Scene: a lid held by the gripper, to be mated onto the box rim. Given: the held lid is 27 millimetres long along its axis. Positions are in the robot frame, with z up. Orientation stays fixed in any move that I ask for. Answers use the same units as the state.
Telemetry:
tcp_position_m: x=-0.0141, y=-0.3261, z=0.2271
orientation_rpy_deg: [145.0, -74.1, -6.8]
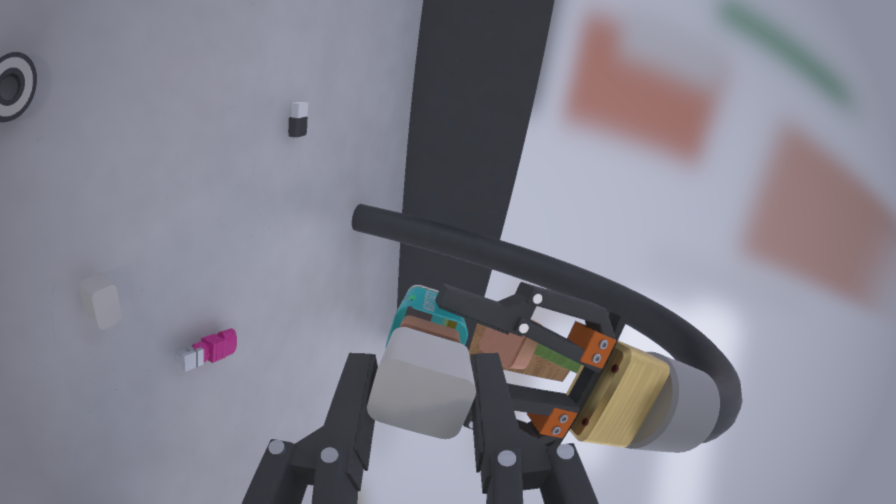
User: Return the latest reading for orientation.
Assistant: [145.0, -74.1, -6.8]

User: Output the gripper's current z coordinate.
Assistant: 0.2271 m
